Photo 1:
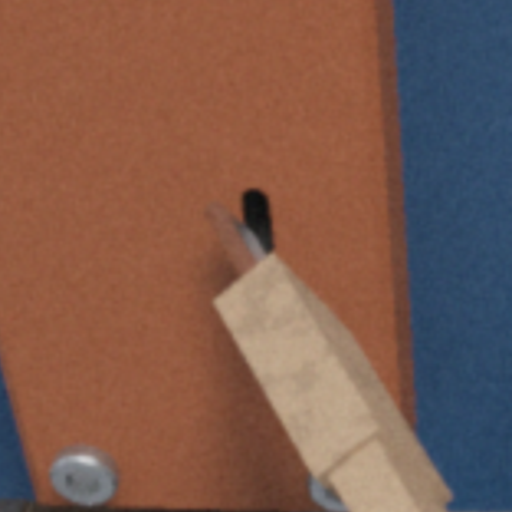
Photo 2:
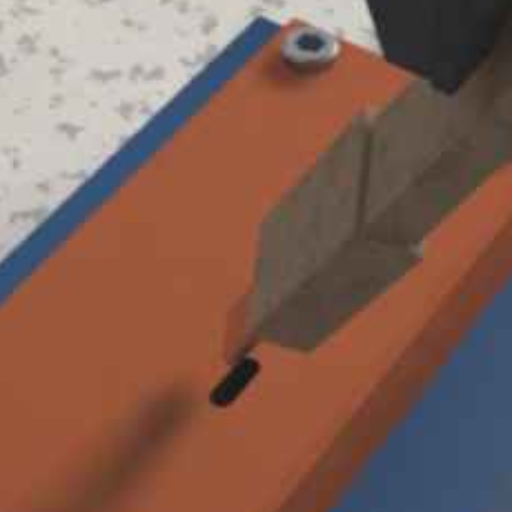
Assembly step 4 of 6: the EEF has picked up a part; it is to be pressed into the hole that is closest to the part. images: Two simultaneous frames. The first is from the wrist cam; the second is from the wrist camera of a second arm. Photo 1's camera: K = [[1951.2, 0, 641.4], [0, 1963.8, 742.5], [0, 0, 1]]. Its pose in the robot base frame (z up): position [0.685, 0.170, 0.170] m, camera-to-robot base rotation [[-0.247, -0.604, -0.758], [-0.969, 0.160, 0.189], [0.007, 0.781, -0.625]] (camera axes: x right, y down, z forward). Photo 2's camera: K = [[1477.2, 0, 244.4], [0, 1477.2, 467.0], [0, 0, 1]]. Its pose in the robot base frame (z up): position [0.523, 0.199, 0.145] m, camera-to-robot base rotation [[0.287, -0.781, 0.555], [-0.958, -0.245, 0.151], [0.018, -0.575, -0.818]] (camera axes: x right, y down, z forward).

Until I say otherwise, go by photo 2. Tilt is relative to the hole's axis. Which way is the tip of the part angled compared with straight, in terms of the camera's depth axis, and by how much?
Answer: Away from the camera, 17°
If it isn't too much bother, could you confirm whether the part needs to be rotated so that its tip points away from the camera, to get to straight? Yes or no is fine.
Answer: No
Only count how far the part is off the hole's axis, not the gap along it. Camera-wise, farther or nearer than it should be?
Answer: Farther
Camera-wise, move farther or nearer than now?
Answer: Nearer
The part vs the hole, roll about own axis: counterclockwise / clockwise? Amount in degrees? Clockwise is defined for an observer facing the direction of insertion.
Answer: 30 deg counterclockwise
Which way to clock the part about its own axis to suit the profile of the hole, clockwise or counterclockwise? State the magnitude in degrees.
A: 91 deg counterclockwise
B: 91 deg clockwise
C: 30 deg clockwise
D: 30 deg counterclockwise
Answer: C
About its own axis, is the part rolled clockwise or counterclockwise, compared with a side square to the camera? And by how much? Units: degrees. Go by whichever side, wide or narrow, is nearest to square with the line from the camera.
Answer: 34 deg counterclockwise
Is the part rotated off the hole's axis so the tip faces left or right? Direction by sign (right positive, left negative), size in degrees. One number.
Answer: -21
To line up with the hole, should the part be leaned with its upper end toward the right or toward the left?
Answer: Its upper end should be leaned toward the left.
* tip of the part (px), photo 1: (228, 225)
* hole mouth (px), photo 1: (257, 222)
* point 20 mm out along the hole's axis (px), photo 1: (225, 394)
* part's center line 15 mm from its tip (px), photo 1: (302, 347)
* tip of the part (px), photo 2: (232, 336)
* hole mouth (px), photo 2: (234, 382)
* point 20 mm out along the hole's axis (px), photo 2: (238, 220)
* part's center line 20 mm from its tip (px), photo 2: (331, 242)
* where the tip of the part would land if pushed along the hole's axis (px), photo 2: (232, 359)
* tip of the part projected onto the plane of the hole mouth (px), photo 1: (234, 200)
